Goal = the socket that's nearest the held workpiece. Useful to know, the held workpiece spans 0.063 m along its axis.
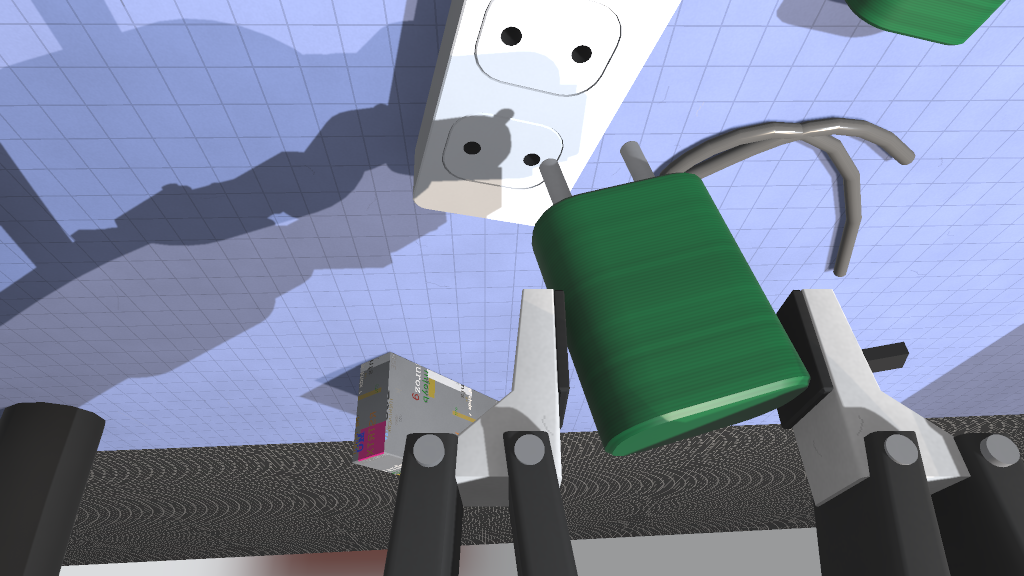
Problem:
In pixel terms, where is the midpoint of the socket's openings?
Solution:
(547, 45)
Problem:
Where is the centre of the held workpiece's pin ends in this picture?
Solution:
(588, 155)
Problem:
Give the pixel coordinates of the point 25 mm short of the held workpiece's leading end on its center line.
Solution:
(629, 246)
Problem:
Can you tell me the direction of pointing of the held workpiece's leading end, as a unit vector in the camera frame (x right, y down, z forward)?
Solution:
[-0.28, -0.85, 0.46]
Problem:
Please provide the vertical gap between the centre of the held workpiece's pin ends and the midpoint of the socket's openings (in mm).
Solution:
36.7
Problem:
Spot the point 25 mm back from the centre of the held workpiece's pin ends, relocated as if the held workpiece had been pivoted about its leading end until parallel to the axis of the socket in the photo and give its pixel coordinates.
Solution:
(603, 245)
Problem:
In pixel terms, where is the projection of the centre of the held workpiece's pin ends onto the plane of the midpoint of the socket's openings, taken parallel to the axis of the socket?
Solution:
(570, 51)
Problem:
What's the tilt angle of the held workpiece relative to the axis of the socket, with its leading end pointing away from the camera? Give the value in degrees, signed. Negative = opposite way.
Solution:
-7
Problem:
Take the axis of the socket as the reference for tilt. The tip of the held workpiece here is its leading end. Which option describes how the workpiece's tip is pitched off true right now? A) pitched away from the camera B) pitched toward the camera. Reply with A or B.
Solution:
B
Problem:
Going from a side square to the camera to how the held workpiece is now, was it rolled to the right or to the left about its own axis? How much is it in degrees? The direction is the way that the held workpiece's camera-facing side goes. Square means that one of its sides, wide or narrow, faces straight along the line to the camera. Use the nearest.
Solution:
23° right
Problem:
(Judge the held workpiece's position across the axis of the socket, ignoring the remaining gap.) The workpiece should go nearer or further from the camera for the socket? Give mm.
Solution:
Nearer, 3.2 mm.
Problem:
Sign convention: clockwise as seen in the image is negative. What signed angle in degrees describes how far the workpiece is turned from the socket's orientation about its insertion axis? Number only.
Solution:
18
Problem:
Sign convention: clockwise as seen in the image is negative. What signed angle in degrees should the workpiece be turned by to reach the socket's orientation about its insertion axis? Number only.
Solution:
-18
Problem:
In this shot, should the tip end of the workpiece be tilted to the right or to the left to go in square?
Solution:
It should be tilted to the right.
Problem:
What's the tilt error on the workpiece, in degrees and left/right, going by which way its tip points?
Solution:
12° left
